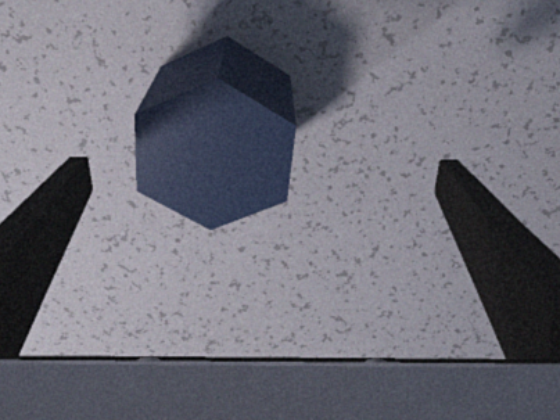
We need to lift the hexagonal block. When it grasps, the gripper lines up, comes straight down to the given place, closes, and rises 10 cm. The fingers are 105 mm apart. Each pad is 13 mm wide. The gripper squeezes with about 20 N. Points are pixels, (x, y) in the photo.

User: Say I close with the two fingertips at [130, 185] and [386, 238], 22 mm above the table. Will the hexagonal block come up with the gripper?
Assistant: No
